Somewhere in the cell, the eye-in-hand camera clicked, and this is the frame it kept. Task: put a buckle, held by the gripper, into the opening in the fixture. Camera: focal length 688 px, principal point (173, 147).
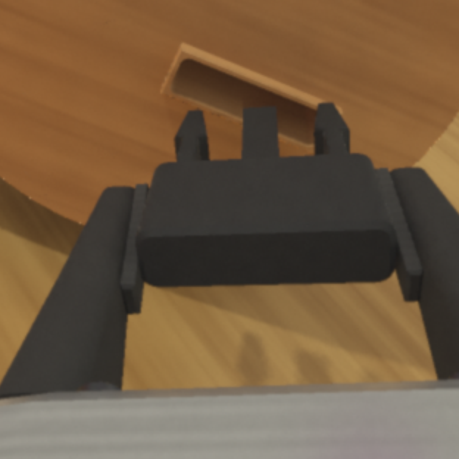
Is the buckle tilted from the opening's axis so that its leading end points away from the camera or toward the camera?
away

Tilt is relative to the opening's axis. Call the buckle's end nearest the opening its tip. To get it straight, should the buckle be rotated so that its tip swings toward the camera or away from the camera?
Toward the camera

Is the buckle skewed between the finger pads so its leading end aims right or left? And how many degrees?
right, 2°

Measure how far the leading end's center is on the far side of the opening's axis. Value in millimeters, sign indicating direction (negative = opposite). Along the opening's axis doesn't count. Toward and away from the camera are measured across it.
1

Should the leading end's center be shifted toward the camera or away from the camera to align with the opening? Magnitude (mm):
toward, 1 mm

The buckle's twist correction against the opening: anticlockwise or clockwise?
The twist correction is clockwise.

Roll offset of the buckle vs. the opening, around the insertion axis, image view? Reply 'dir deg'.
ccw 29

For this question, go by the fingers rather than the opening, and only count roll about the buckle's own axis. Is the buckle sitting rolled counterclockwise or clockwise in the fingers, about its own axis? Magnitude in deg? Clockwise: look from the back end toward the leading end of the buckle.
0°

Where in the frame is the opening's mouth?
(250, 104)

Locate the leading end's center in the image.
(260, 123)

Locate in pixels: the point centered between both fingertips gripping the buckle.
(260, 189)

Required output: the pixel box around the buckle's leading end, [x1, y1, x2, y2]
[186, 101, 334, 144]

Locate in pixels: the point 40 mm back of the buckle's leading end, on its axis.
(262, 226)

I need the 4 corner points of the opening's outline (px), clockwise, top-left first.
(183, 55), (334, 117), (313, 149), (167, 91)

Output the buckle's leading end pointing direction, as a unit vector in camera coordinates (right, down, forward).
[0.10, -0.43, 0.89]

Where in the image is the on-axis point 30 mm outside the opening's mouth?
(250, 188)

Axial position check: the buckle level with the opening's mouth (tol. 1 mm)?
no

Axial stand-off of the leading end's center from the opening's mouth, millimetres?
6 mm

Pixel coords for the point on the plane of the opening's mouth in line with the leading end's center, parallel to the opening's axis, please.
(260, 109)

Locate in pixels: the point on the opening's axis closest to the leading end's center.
(250, 118)

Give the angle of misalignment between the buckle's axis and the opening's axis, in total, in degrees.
8°
